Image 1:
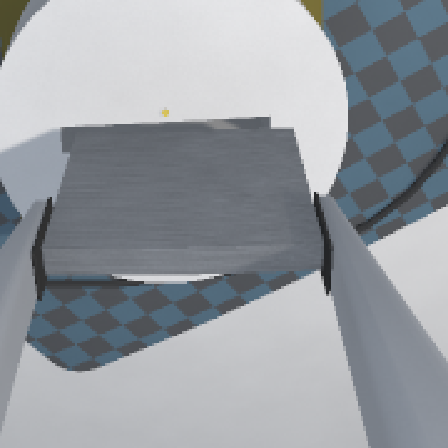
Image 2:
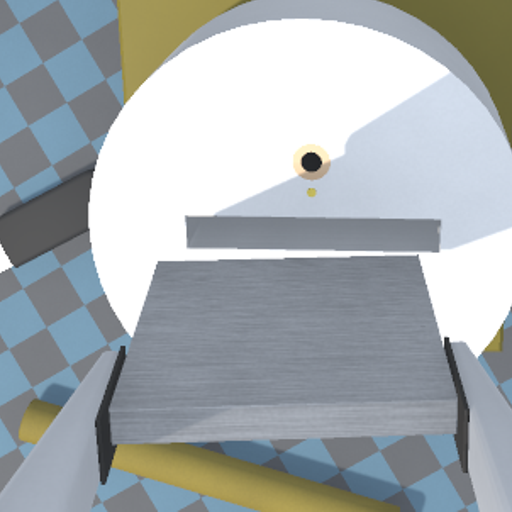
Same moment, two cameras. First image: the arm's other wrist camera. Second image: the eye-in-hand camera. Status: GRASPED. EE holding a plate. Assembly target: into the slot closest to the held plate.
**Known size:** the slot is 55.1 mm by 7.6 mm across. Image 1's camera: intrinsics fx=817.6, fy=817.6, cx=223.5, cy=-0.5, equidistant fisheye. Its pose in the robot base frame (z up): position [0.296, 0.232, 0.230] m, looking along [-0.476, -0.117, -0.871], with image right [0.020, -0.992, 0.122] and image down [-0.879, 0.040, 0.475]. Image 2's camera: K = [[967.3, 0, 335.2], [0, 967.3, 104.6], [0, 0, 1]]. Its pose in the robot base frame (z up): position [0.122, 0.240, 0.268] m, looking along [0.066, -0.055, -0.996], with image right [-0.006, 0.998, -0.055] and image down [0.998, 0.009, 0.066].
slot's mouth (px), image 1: [166, 136]
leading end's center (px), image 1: [184, 141]
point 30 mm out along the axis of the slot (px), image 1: [174, 192]
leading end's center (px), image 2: [288, 271]
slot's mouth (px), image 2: [312, 234]
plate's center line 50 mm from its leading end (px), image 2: [285, 412]
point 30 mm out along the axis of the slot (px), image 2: [299, 299]
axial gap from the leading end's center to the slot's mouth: 11.0 mm
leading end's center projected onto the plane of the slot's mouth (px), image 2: [294, 248]
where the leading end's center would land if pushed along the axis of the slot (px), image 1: [181, 123]

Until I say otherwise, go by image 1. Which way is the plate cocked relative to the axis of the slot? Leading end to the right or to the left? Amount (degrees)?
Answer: right, 5°

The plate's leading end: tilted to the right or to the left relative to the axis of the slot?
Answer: right

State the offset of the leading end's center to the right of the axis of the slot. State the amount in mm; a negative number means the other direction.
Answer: 4.4

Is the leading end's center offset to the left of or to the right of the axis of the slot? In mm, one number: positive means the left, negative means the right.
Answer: -4.4

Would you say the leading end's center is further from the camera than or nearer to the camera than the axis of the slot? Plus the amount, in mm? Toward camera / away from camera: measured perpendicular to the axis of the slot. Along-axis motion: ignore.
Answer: nearer, 3.0 mm

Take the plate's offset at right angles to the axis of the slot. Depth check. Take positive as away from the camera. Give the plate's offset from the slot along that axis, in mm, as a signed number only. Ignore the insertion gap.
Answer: -3.0

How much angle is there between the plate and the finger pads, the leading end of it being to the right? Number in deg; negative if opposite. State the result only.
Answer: 0
